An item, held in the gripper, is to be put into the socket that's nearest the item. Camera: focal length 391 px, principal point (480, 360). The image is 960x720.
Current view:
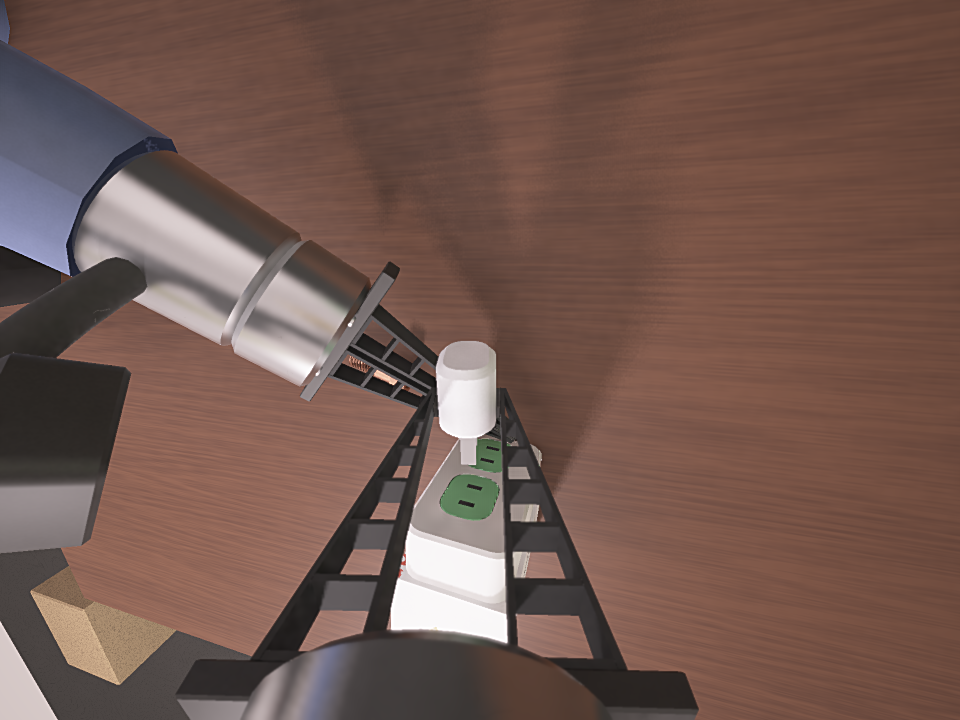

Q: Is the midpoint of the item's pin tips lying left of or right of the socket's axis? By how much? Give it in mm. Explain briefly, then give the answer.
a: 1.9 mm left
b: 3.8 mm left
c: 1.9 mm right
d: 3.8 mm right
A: Tip at (469, 454), socket at (470, 495)
Gap along the axis ≈ 29.5 mm
Pushed straight in, it lands at (465, 508)
Its miss has a component of 4.0 px left
Scale that way ≈ 2.1 px/mm
Offset = 4.0 / 2.1 = 1.9 mm
Final answer: a

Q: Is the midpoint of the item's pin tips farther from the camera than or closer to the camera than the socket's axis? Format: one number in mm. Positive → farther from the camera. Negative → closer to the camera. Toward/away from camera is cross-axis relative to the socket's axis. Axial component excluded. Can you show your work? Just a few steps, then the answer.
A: Tip at (469, 454), socket at (470, 495)
Gap along the axis ≈ 29.5 mm
Pushed straight in, it lands at (465, 508)
Its miss has a component of 13.4 px closer to the camera
Scale that way ≈ 1.45 px/mm
Offset = 13.4 / 1.45 = 9.2 mm
Final answer: -9.2

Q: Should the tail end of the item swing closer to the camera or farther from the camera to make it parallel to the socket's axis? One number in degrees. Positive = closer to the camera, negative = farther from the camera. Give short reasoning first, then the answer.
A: If it were straight, the item would be seen about 56° from end-on
It's seen about 50° from end-on
Its tail end leans 56 - 50 = 6° closer to the camera, so its tip points farther from the camera
Final answer: -6

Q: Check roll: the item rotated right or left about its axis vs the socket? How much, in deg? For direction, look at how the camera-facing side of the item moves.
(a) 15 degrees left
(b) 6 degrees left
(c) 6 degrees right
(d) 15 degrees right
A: d

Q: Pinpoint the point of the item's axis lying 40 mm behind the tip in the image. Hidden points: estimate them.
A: (467, 373)

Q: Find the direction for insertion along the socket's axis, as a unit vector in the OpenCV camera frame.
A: [-0.07, 0.93, 0.35]

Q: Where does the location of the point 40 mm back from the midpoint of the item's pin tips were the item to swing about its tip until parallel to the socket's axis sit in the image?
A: (475, 369)
